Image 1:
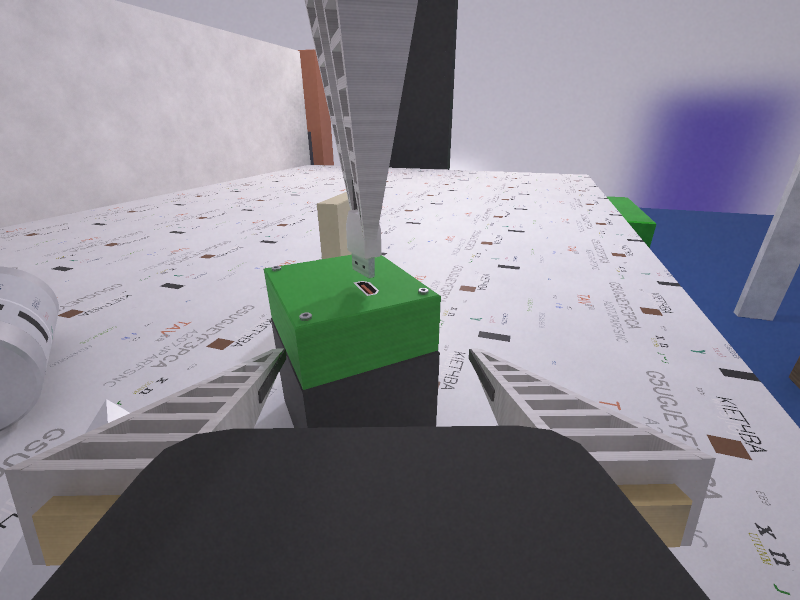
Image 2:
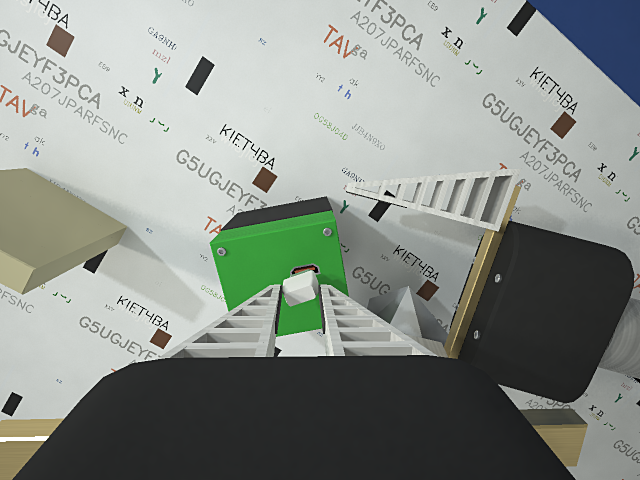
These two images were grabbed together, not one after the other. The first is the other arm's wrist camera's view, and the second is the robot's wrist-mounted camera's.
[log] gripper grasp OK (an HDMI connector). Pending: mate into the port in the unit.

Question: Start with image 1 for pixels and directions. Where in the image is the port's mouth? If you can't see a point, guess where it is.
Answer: (367, 287)

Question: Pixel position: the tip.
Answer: (364, 272)

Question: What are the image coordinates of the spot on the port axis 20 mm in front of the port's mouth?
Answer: (365, 244)

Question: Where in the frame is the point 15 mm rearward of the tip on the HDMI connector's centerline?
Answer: (363, 239)

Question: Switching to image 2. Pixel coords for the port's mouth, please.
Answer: (304, 270)

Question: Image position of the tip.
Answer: (301, 275)

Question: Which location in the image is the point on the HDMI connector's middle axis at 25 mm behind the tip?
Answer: (300, 294)

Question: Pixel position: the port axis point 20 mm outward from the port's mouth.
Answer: (304, 284)

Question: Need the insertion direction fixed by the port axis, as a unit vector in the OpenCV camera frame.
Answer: [-0.04, -0.26, 0.96]

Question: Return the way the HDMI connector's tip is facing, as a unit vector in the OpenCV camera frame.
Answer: [-0.03, -0.25, 0.97]

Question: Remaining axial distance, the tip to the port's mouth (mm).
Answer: 6.3 mm

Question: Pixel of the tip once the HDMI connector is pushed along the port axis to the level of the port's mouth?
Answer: (301, 271)

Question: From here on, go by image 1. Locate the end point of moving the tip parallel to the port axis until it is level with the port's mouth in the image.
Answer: (365, 286)

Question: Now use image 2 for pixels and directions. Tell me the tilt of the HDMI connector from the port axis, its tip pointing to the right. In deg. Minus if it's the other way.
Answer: 1

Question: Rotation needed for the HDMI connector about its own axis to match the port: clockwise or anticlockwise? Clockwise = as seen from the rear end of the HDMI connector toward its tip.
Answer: Clockwise

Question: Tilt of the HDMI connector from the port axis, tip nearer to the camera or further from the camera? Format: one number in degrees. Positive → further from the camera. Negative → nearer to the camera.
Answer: 0

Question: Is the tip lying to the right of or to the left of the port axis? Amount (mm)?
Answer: Left, 1.9 mm

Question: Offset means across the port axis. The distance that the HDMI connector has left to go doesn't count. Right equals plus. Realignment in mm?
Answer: 1.9 mm
